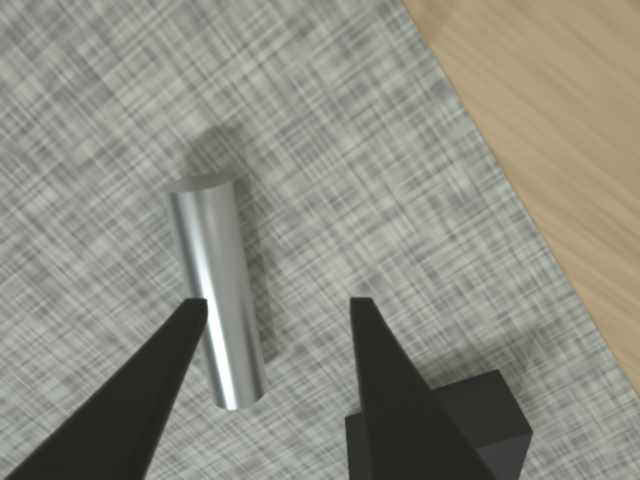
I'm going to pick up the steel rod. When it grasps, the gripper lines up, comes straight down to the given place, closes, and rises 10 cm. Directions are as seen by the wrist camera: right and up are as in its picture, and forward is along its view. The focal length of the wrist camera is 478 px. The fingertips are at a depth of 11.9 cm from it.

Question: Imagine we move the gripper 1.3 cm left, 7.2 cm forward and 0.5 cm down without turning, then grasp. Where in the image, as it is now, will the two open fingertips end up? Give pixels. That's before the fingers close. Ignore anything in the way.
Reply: (218, 294) and (306, 294)

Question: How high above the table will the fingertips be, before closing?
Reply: 1.5 cm

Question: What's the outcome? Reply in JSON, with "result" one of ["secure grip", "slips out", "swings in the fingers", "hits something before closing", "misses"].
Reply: {"result": "hits something before closing"}

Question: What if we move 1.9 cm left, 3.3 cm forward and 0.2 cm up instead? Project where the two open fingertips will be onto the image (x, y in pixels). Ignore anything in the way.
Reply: (173, 285) and (283, 285)

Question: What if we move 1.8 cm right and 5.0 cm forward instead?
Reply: (292, 286) and (391, 286)
